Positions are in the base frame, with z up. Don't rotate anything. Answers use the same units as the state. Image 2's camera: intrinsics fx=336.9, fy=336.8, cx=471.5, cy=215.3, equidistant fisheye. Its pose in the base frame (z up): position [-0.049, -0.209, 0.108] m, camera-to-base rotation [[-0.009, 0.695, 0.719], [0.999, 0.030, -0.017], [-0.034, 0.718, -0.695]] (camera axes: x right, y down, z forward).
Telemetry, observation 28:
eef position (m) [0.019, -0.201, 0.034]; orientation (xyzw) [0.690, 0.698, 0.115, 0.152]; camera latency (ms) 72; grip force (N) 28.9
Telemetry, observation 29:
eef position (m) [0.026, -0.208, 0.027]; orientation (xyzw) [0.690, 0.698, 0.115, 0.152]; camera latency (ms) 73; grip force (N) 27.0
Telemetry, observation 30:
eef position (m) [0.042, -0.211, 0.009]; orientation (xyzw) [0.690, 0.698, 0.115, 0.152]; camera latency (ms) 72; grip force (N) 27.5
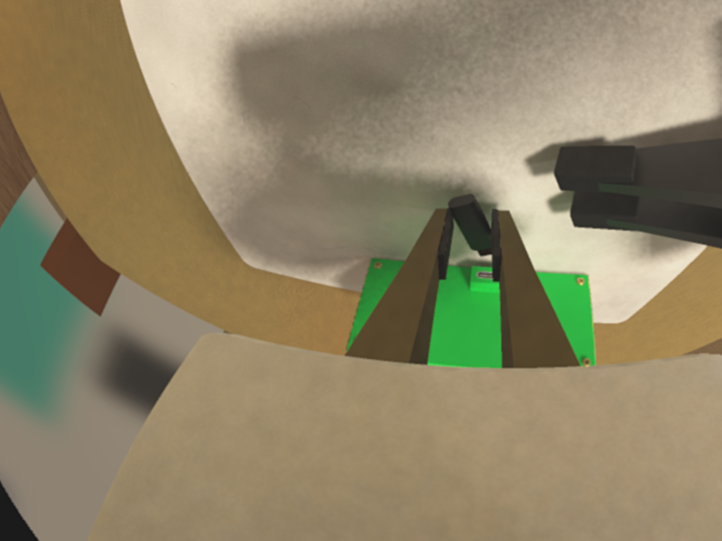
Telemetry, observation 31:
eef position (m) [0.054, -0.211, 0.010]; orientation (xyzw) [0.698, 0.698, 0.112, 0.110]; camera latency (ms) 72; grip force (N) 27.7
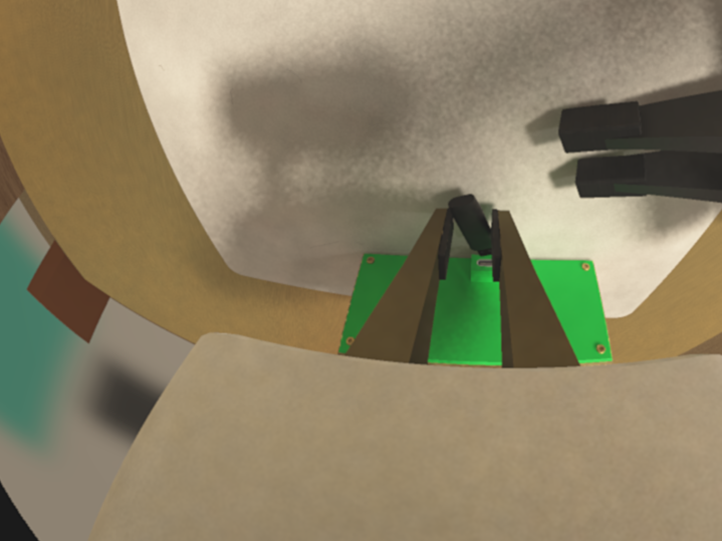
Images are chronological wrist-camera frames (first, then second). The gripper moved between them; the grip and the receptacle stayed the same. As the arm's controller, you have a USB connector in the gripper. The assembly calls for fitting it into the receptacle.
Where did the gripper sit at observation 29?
[0.026, -0.208, 0.027]

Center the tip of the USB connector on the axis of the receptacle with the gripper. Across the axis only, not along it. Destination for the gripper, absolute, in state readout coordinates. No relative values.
[0.054, -0.211, 0.009]

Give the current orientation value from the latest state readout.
[0.698, 0.698, 0.112, 0.110]
